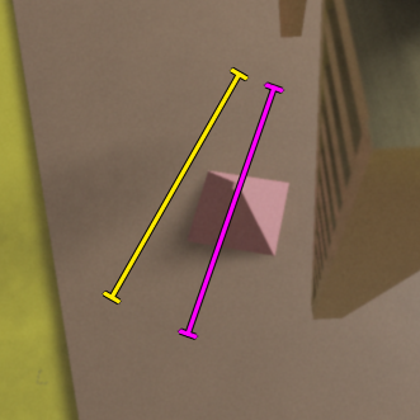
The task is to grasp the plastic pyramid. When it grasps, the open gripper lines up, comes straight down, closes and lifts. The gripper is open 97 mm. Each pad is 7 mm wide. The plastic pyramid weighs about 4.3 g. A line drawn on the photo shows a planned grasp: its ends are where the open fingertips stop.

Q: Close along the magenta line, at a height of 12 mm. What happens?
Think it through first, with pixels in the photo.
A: Open fingertips: (187, 333) and (274, 87)
Way in: clear.
The fingers overlap it by 3 mm from their tips.
They meet a corner or a slope.
That's too steep for friction to hold.
Answer: It slips out of the fingers as they lift.
